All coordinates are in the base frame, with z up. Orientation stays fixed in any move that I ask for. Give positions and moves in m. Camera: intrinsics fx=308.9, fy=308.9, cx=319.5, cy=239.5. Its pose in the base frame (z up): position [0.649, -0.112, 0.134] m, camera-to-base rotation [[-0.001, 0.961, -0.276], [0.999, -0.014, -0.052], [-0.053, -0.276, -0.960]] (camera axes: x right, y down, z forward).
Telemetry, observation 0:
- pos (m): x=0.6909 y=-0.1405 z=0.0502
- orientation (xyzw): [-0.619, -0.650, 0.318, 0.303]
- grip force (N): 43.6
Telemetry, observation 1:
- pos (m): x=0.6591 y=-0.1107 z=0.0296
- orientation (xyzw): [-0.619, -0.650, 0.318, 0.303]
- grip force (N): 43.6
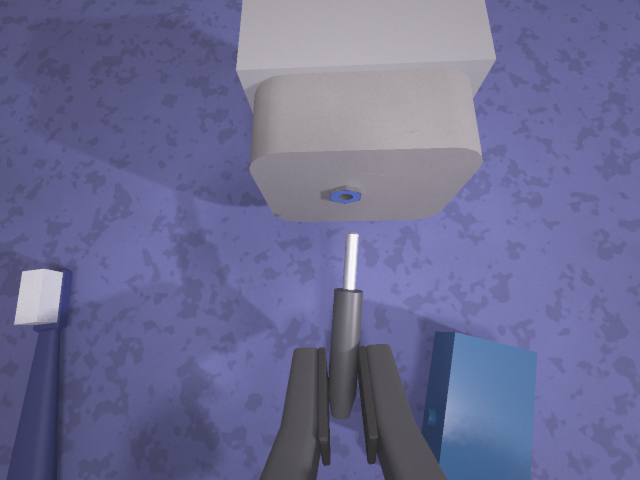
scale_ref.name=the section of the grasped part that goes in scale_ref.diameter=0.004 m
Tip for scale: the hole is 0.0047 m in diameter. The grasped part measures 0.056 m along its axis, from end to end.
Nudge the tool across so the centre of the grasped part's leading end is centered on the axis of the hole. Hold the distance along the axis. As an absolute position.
x=0.6591 y=-0.1128 z=0.0331
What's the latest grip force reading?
43.6 N
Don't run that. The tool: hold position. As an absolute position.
x=0.6591 y=-0.1107 z=0.0296
